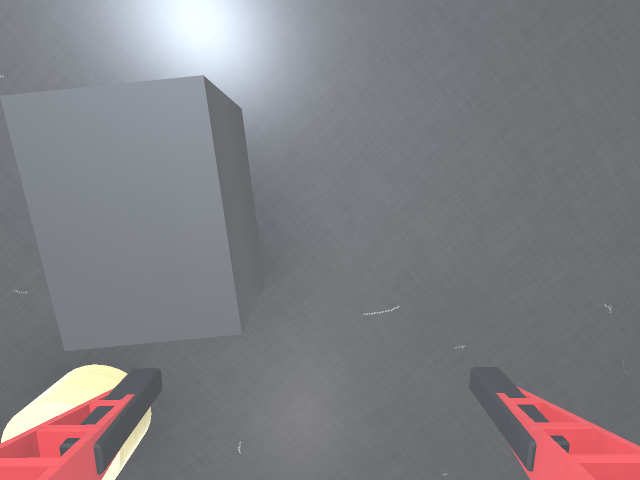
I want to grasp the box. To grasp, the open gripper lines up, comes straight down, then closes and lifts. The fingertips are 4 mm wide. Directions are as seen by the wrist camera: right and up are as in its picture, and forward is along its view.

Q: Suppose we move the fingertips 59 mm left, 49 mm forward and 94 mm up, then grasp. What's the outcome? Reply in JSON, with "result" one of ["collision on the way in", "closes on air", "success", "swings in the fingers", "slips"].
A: {"result": "success"}

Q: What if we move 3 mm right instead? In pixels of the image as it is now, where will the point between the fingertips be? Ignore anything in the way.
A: [326, 378]

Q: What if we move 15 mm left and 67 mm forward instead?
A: [286, 322]

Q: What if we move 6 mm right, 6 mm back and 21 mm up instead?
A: [337, 309]
